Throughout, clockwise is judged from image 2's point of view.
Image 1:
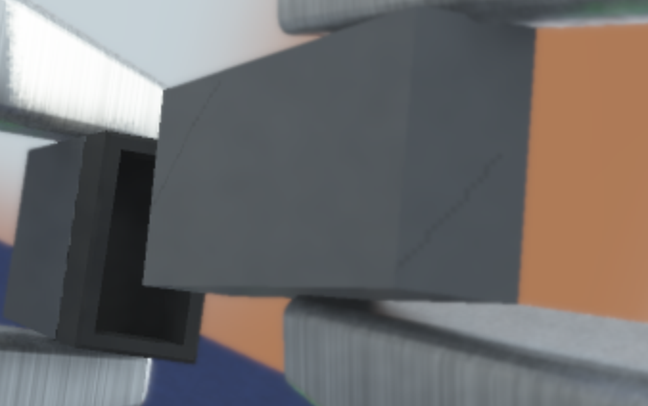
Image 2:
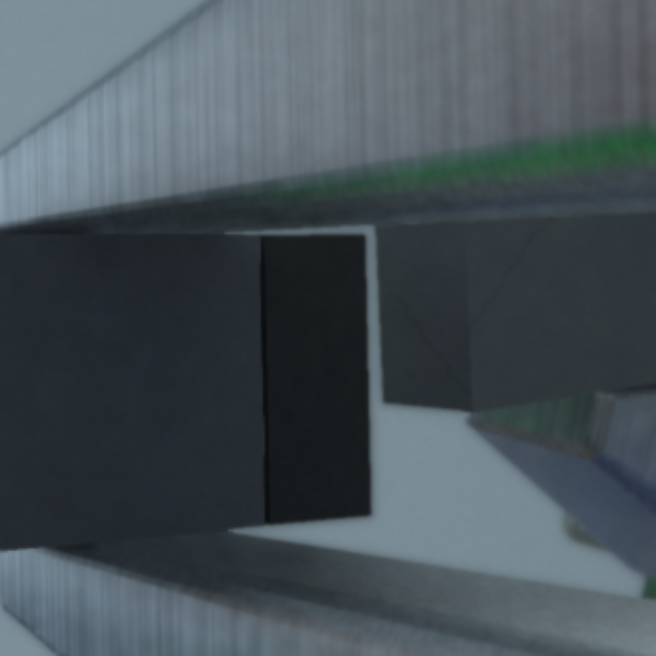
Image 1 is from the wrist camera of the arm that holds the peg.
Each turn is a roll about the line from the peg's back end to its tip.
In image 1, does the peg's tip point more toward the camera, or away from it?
Away
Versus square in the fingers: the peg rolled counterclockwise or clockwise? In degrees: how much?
10 degrees counterclockwise
